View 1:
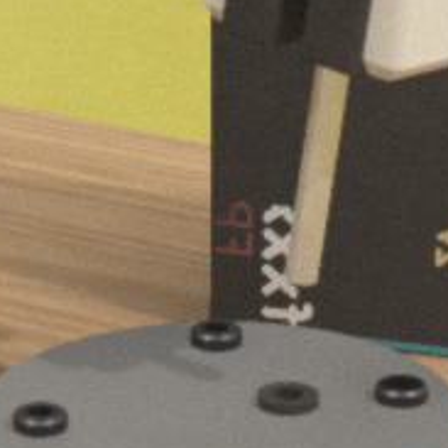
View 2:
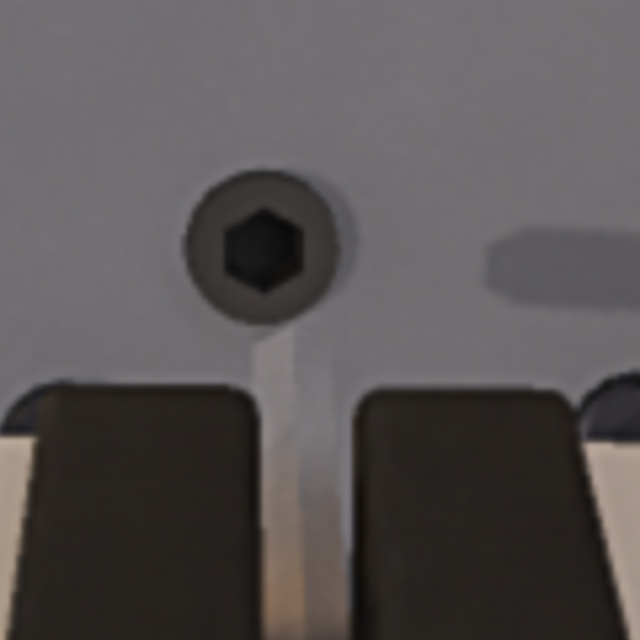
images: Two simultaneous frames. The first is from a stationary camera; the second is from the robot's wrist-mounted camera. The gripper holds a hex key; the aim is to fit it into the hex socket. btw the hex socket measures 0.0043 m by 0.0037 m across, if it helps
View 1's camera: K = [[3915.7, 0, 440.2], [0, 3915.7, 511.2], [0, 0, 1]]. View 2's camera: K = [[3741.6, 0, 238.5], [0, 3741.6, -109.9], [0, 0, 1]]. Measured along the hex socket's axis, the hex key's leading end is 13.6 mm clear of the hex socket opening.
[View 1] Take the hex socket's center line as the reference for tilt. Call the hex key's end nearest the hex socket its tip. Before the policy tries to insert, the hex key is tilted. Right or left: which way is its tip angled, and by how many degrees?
Left, 8 degrees
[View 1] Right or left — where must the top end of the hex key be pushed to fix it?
It must be pushed to the left.
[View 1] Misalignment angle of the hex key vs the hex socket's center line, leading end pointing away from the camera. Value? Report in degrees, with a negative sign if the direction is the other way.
-2
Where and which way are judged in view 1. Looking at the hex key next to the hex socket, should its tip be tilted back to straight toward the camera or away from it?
Its tip should be tilted back away from the camera.
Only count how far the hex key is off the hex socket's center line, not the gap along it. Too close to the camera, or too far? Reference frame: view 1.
Too far.
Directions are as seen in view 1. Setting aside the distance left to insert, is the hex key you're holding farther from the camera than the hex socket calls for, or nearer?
Farther
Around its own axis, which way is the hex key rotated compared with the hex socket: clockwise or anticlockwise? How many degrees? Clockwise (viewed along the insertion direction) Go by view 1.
0 deg
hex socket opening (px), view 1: (287, 393)
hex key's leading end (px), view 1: (300, 281)
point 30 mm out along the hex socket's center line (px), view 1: (291, 153)
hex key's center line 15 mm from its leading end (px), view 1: (318, 160)
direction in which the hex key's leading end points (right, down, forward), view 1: [-0.16, 0.91, 0.38]
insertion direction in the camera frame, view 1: [-0.03, 0.91, 0.42]
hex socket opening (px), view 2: (263, 251)
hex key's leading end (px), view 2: (291, 364)
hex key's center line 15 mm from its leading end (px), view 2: (296, 496)
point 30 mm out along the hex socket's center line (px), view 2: (334, 418)
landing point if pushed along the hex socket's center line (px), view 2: (262, 292)
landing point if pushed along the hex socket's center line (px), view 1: (298, 388)
